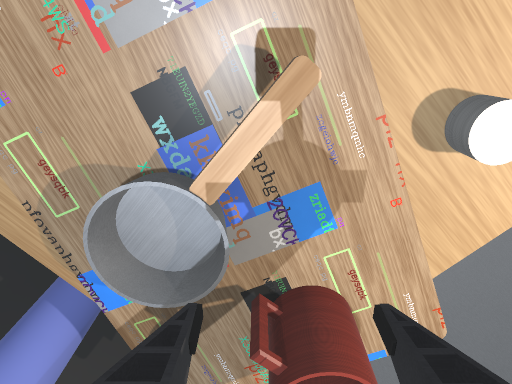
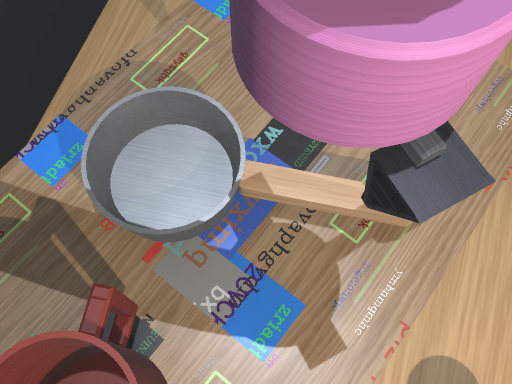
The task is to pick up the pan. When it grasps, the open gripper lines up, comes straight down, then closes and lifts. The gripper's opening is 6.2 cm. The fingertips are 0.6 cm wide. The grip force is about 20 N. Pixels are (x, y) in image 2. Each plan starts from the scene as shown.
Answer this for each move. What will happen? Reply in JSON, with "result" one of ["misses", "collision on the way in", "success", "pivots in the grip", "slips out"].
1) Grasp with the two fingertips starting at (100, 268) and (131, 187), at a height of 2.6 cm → {"result": "pivots in the grip"}
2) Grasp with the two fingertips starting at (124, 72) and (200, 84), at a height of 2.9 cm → {"result": "misses"}
